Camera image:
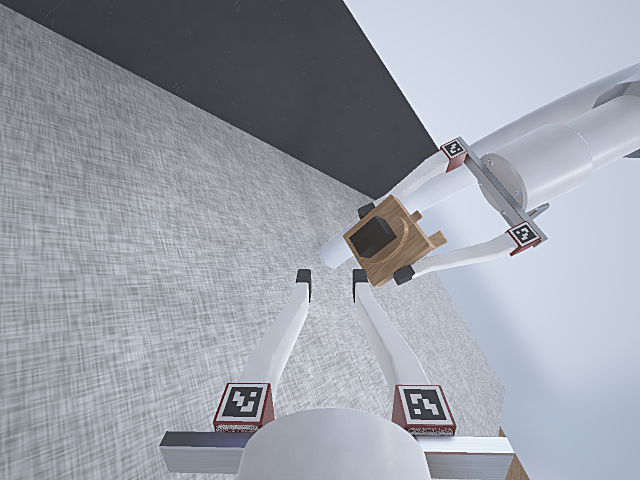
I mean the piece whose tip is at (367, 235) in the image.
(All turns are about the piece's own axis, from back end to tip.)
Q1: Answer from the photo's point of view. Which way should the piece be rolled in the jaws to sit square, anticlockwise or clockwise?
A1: clockwise
